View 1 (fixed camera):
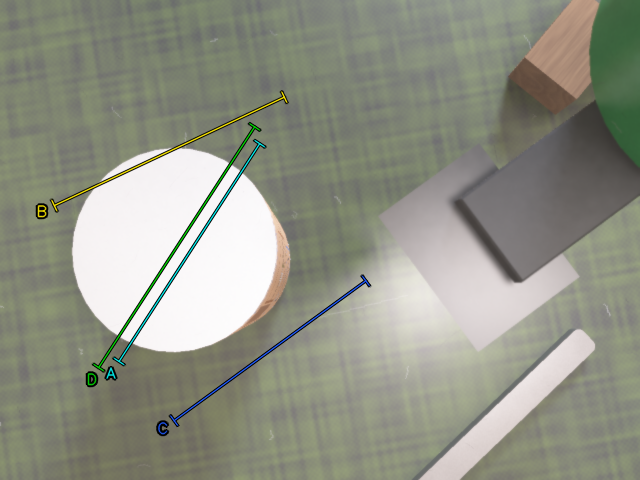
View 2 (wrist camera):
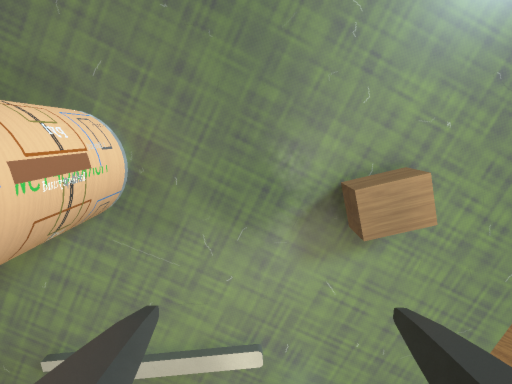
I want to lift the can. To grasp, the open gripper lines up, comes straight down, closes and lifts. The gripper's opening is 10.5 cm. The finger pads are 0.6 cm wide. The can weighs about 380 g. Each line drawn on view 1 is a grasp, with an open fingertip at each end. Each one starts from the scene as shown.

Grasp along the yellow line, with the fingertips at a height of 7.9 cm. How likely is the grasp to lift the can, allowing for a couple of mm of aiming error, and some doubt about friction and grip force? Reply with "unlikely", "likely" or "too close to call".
unlikely

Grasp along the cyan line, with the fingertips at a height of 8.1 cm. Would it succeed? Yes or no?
Yes

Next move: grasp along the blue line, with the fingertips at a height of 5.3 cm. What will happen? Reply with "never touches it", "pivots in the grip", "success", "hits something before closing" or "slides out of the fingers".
never touches it
